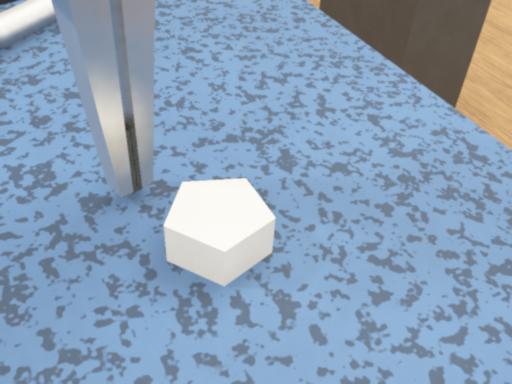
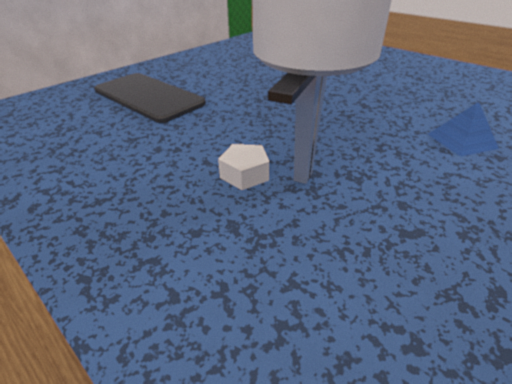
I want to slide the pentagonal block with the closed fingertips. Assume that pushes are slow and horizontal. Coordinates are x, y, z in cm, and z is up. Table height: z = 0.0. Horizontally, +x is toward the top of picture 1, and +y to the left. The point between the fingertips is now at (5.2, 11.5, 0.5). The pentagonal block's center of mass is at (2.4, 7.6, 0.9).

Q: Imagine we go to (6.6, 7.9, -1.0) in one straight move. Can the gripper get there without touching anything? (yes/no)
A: no
